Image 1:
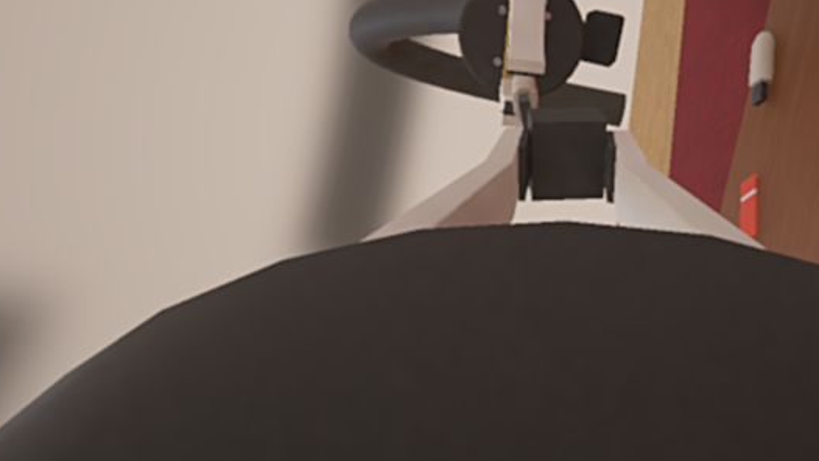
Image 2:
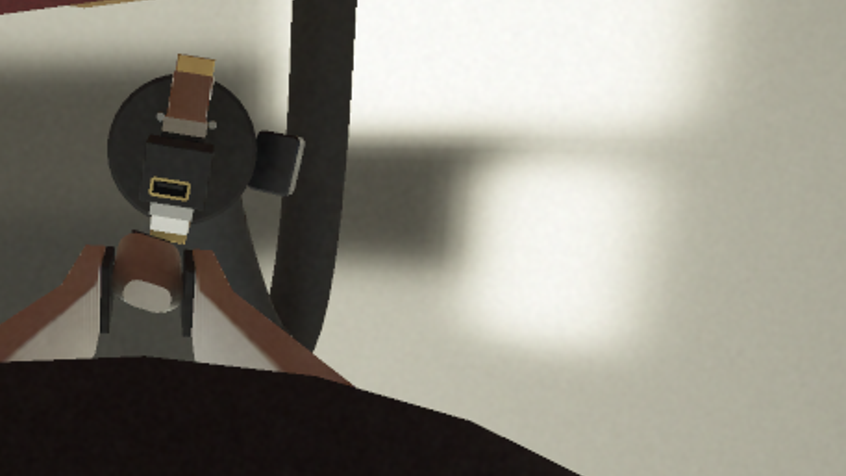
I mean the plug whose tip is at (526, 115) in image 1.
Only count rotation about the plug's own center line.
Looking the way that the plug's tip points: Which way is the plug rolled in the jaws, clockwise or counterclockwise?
clockwise
